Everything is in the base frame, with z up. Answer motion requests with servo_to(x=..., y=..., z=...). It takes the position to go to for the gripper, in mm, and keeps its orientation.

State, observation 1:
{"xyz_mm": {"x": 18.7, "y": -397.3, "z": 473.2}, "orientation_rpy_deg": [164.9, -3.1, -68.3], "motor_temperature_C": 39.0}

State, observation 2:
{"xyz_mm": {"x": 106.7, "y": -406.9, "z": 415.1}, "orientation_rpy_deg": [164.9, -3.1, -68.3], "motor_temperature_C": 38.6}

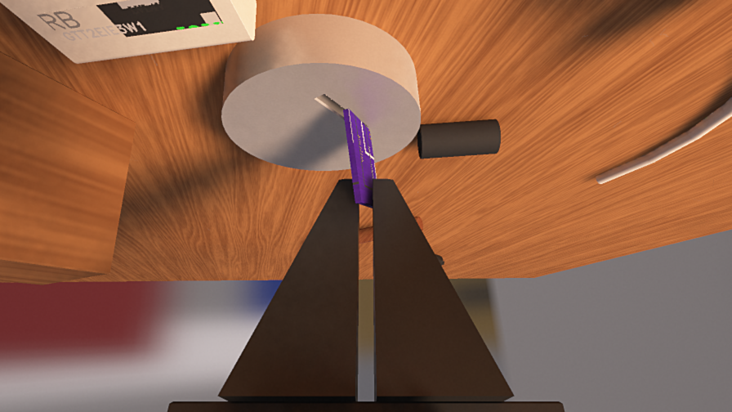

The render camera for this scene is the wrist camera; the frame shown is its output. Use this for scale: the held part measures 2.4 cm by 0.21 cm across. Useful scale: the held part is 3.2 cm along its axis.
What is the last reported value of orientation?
[164.9, -3.1, -68.3]
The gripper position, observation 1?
{"x": 18.7, "y": -397.3, "z": 473.2}
